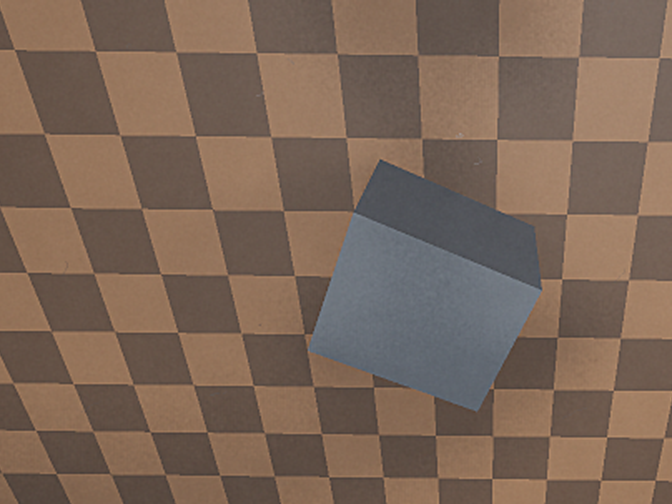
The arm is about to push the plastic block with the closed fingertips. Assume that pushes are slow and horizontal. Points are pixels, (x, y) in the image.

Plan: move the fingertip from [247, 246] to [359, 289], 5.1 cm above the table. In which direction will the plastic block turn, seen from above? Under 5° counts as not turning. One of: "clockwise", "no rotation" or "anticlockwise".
no rotation
